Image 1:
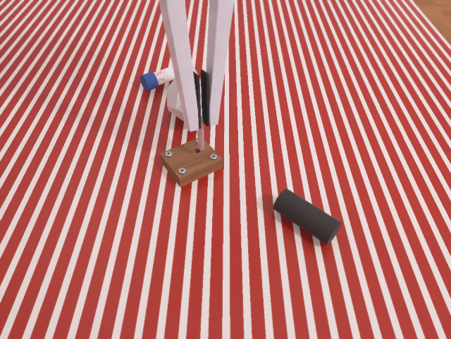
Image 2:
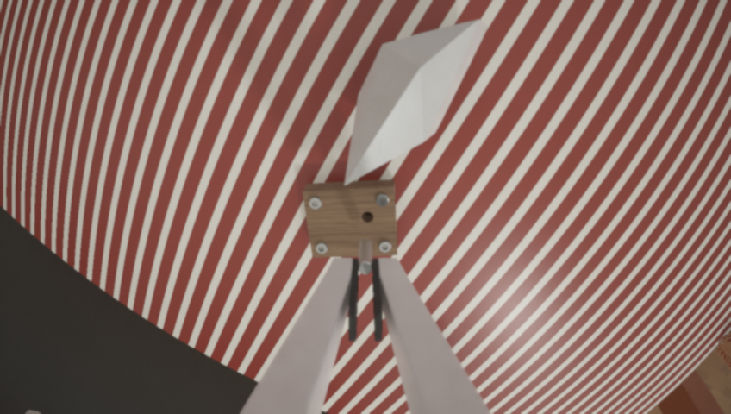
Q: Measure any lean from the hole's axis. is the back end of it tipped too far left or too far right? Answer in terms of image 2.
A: right
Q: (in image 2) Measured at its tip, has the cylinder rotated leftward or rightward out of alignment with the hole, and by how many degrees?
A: Leftward, 3°
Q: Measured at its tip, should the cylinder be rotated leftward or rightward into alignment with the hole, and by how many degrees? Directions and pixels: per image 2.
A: Rightward, 3°
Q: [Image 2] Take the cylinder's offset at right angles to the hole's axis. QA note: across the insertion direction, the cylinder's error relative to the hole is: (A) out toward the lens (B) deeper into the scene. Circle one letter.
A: B
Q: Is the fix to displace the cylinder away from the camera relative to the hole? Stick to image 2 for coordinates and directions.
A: No
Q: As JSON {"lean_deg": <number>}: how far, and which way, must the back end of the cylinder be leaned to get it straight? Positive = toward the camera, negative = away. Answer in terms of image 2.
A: {"lean_deg": -10}
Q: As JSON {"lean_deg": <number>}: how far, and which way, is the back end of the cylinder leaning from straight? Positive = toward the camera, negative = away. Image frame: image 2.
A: {"lean_deg": 10}
